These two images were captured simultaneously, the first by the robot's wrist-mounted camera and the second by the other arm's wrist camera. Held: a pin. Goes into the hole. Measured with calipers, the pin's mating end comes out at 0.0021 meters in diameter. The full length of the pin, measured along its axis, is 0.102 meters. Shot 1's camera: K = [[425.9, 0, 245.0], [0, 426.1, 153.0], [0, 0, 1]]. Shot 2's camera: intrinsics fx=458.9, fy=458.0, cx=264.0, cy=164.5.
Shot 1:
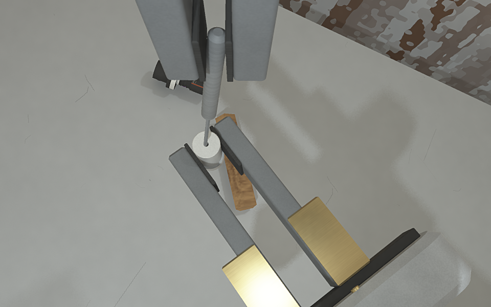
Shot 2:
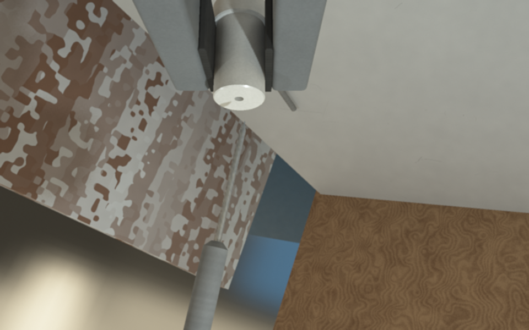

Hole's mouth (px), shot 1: (206, 144)
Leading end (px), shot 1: (205, 146)
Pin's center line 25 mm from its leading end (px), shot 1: (207, 127)
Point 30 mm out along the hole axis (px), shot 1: (202, 130)
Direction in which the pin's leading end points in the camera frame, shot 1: [-0.13, 0.39, 0.91]
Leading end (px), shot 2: (244, 121)
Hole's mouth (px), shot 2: (239, 98)
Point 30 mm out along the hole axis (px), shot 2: (237, 185)
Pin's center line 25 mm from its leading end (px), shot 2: (227, 197)
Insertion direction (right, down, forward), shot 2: [0.00, -0.94, 0.35]
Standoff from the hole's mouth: 10 mm
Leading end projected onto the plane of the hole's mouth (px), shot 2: (245, 94)
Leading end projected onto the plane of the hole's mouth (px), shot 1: (206, 150)
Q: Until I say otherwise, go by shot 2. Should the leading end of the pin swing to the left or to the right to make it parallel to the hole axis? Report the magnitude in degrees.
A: 11° left
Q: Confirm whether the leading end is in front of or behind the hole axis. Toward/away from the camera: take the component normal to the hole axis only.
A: In front
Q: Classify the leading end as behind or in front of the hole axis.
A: In front
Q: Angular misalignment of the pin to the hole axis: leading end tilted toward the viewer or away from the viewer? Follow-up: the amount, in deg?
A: 5° toward
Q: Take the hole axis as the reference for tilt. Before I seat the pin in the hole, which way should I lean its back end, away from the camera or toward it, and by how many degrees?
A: Toward the camera, by 5 degrees.
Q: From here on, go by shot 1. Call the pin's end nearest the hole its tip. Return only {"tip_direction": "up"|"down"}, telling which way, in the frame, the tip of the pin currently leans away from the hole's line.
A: {"tip_direction": "down"}
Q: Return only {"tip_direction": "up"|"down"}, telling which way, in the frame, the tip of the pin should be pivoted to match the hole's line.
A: {"tip_direction": "up"}
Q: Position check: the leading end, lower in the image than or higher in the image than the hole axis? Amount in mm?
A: 4 mm lower
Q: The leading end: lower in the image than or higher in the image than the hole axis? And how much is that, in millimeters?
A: 4 mm lower
